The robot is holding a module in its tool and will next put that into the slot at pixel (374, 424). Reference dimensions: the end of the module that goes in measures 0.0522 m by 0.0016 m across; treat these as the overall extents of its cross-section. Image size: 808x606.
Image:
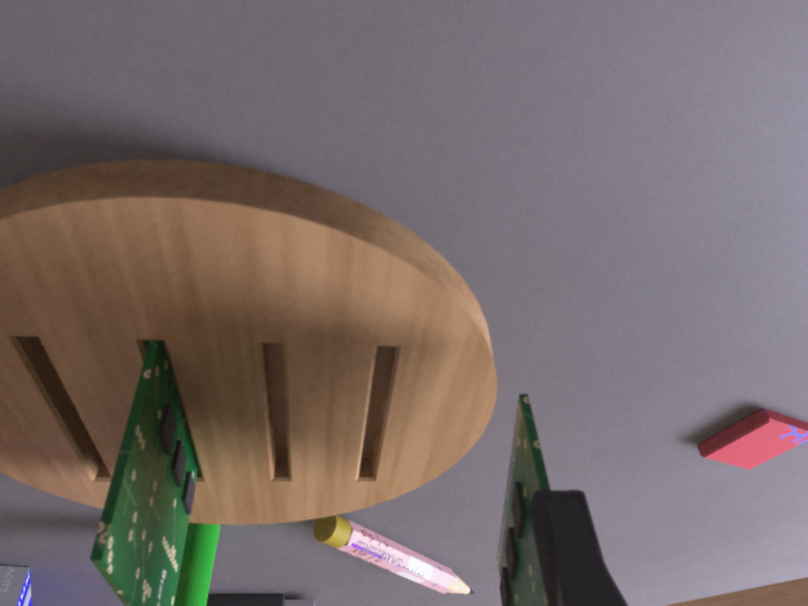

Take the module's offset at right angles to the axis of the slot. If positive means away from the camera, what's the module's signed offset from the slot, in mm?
+5.8 mm

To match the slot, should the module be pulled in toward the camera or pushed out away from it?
Pulled in

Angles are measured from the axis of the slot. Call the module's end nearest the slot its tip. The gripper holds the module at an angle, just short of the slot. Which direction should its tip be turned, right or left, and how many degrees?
Left, 2 degrees

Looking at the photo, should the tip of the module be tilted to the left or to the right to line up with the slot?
To the left.

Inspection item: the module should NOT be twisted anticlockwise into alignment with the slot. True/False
True

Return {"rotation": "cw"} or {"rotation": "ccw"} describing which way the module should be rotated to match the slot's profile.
{"rotation": "cw"}

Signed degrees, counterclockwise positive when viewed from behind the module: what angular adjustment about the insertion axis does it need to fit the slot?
-7

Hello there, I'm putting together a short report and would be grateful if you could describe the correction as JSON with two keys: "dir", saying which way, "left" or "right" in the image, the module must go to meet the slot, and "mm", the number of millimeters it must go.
{"dir": "left", "mm": 27.2}

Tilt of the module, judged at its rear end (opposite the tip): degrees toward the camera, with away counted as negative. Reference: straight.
13°

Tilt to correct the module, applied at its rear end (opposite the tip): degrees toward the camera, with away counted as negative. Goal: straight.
-13°
